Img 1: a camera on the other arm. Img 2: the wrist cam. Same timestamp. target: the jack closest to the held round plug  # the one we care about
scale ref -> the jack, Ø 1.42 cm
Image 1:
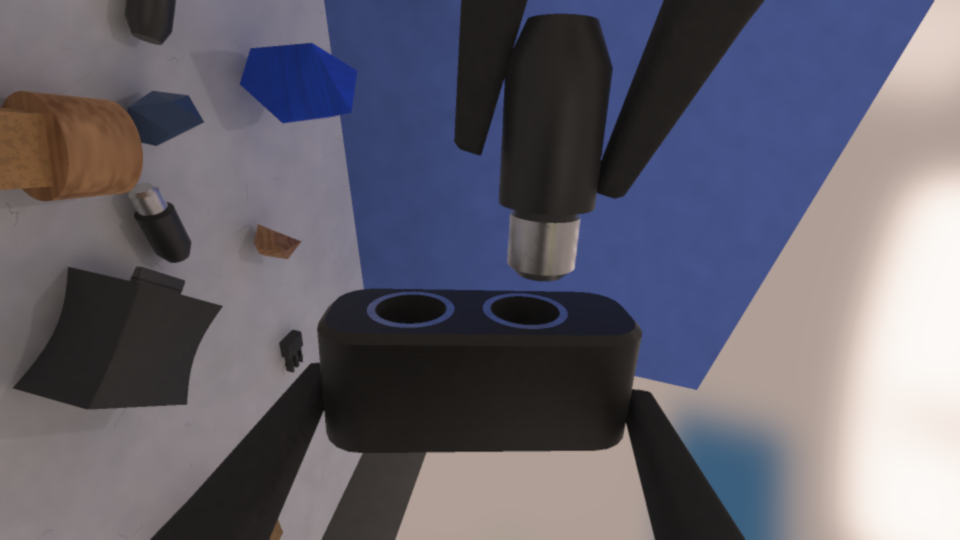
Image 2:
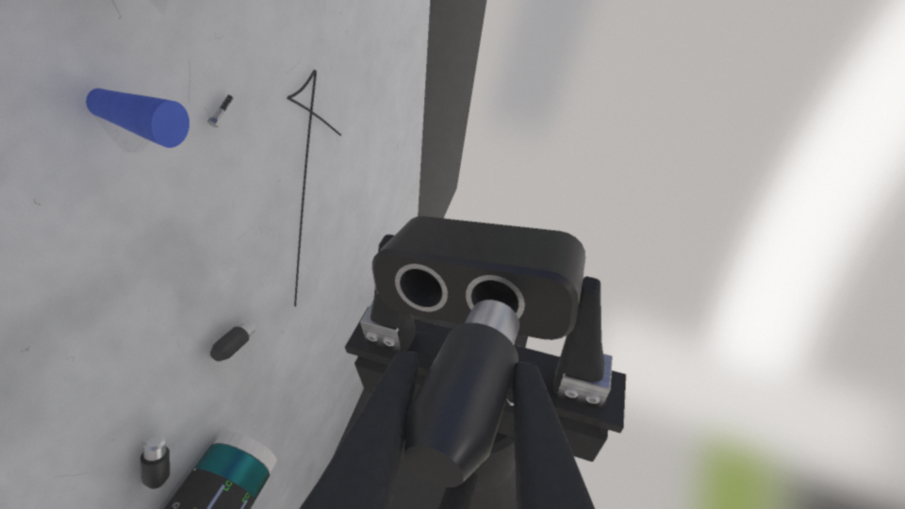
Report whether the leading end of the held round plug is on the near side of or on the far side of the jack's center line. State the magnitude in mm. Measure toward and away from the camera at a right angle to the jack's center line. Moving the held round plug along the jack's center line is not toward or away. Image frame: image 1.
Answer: Far side, 1.5 mm
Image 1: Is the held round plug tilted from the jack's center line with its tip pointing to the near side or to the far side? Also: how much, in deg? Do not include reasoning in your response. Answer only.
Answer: Far side, 1.2 degrees
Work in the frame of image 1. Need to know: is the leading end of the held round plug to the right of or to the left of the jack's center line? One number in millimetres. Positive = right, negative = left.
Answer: +2.3
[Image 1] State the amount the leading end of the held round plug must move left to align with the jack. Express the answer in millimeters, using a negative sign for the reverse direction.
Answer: +2.3
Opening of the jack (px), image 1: (524, 309)
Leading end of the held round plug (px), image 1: (539, 272)
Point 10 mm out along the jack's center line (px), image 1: (528, 263)
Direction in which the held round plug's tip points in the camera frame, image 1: [-0.04, 0.93, 0.35]
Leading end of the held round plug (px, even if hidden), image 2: (496, 315)
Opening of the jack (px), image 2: (494, 300)
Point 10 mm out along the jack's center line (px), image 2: (484, 322)
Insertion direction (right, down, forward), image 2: [0.34, -0.50, 0.80]
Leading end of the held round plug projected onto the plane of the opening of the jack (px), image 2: (503, 299)
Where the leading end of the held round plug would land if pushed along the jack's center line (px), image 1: (536, 307)
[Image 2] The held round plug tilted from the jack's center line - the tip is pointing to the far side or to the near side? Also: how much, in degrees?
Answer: Near side, 1.3 degrees
